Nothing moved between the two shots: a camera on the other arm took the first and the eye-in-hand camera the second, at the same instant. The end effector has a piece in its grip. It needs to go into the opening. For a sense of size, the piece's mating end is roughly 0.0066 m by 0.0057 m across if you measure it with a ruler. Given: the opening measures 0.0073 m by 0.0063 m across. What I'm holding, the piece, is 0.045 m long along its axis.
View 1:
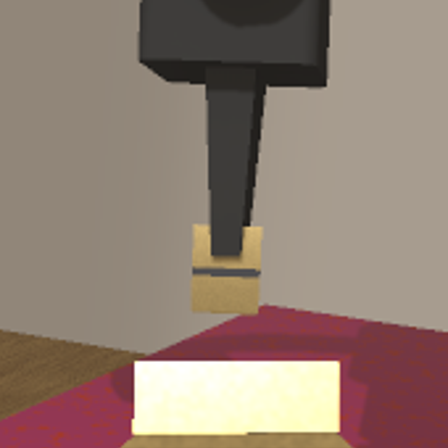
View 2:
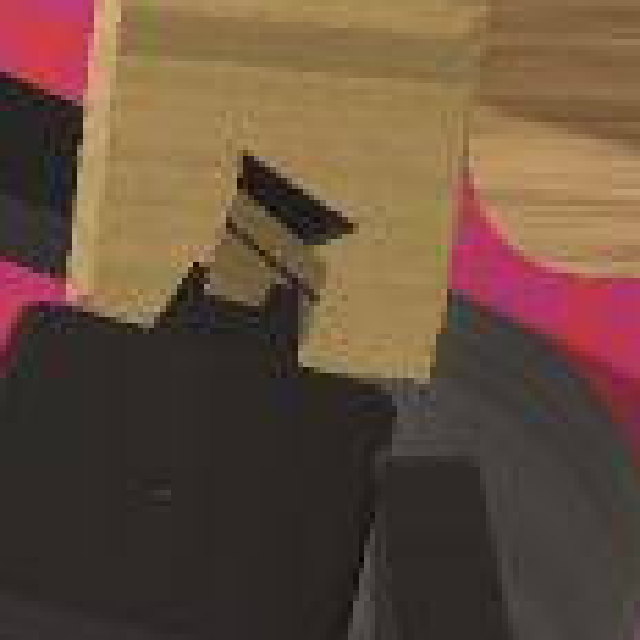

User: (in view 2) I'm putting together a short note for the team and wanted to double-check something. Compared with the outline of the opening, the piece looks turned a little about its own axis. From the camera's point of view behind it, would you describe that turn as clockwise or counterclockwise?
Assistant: Clockwise
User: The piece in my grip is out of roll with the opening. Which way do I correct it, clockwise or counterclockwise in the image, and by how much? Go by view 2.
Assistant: Counterclockwise, by 5°.
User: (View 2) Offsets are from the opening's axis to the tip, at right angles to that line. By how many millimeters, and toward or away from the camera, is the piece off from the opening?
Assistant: 1 mm toward the camera.
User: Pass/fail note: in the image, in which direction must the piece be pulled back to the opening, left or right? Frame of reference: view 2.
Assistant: Right
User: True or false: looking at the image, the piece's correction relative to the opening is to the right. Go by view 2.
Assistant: True
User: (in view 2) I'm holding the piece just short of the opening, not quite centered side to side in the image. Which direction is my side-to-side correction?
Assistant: Rightward.
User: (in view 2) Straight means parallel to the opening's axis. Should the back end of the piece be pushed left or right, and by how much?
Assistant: Right, 10°
